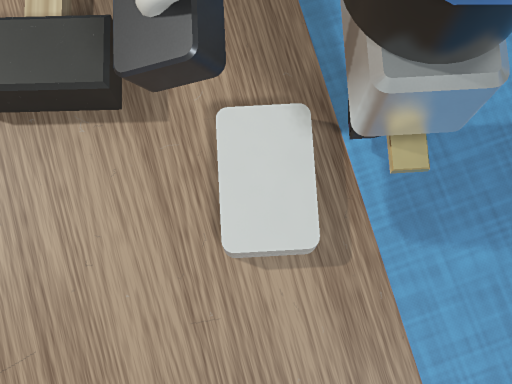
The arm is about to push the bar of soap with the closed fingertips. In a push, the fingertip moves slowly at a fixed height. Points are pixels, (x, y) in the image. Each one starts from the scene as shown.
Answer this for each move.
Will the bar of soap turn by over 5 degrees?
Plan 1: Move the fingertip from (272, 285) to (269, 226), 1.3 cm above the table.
No.
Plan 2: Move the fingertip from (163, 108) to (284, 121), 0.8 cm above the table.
Yes.
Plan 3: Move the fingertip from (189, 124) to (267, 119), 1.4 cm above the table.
Yes.
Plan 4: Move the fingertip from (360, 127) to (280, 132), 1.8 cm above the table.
Yes.
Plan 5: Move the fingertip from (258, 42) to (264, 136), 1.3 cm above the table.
No.
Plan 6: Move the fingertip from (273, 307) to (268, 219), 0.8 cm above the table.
No.
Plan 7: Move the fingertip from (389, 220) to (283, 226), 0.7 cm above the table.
Yes.
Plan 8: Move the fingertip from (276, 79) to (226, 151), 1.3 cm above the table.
Yes.
